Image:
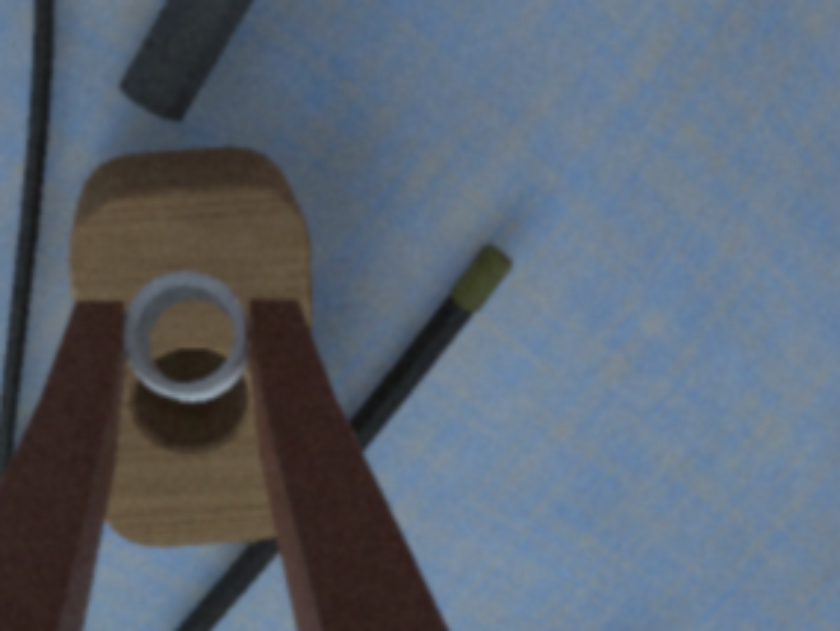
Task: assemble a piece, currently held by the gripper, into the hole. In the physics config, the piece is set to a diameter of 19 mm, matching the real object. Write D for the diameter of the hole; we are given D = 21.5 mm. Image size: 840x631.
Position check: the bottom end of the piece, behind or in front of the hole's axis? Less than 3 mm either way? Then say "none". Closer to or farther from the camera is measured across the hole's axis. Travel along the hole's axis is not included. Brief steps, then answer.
Leading end at x=193, y=343, hole at x=191, y=401
Gap along the axis ≈ 12.6 mm
Pushed straight in, it lands at x=190, y=312
Its miss has a component of 88.5 px toward the viewer
Scale that way ≈ 4.88 px/mm
Offset = 88.5 / 4.88 = 18.1 mm
=> in front
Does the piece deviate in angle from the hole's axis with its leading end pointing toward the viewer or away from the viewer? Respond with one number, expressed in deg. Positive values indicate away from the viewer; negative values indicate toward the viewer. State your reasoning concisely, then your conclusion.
Leading end at x=193, y=343
10 mm back along its center line: x=188, y=338
If it were straight, that would be at x=196, y=371
The difference has a component of 29.3 px toward the viewer
At about 5.66 px/mm, that's 29.3 / 5.66 = 5.2 mm
Its tail end leans asin(5.2 / 10) = 31° that way, so its leading end points away from the viewer
=> 31
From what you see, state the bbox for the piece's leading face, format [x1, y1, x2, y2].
[137, 287, 249, 399]
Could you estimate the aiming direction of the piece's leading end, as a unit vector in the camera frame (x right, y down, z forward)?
[0.07, 0.14, 0.99]
